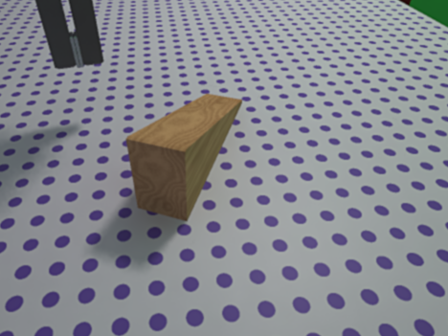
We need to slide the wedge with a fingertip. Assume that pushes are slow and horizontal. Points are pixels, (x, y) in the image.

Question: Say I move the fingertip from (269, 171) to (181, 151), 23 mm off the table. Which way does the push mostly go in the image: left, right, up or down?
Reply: left

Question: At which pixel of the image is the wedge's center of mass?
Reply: (189, 143)

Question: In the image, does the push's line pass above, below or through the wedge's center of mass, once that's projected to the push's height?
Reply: Below it

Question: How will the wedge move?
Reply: It slides, and turns clockwise by about 20° (seen from above).
